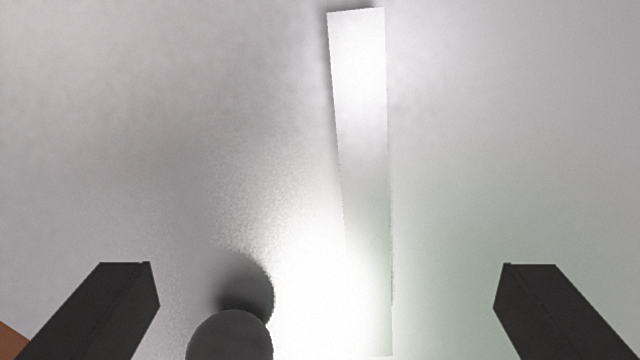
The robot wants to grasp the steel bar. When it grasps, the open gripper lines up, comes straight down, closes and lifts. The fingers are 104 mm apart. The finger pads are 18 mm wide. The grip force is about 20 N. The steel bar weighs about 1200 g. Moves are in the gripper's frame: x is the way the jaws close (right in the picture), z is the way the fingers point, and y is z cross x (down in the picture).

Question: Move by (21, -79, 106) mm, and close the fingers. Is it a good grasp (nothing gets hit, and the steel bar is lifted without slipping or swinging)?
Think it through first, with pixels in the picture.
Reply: Open fingertips: (261, 3) and (481, 1)
Their height above the table: 15 mm
Way in: clear.
The fingers overlap it by 14 mm from their tips.
Width at the pads: 25 mm
Once gripped, the pads press on it head-on.
Weight: about 1200 g
Center of mass: (364, 208), 107 mm horizontally from the middle of where it's gripped
That's more twist than the pads can resist.
Answer: No

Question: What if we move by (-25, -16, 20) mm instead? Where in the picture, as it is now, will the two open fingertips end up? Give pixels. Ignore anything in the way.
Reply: (98, 206) and (407, 207)

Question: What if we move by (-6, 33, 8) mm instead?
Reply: (165, 340) and (452, 342)
